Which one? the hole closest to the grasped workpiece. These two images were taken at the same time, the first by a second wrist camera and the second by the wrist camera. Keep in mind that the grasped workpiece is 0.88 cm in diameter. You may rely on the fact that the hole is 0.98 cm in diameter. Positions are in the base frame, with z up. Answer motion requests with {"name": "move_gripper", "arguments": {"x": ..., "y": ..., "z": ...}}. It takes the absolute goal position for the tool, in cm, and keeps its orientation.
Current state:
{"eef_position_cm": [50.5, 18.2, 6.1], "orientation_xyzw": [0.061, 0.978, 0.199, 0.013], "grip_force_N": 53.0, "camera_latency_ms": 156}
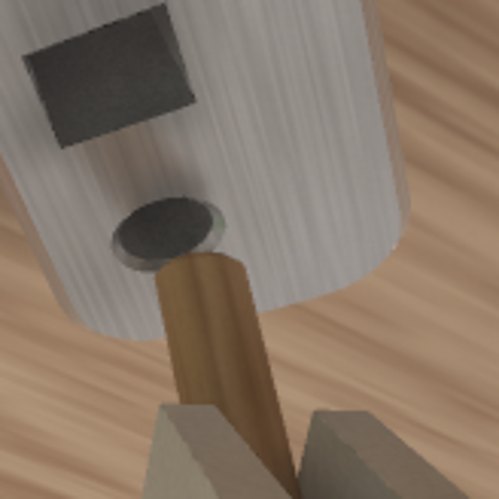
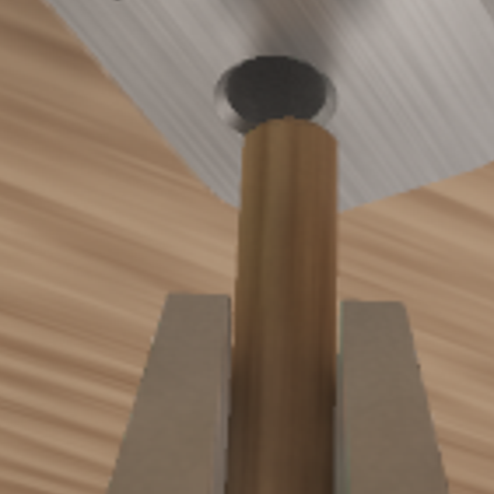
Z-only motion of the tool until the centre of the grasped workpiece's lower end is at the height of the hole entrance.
{"name": "move_gripper", "arguments": {"x": 50.5, "y": 18.2, "z": 5.6}}
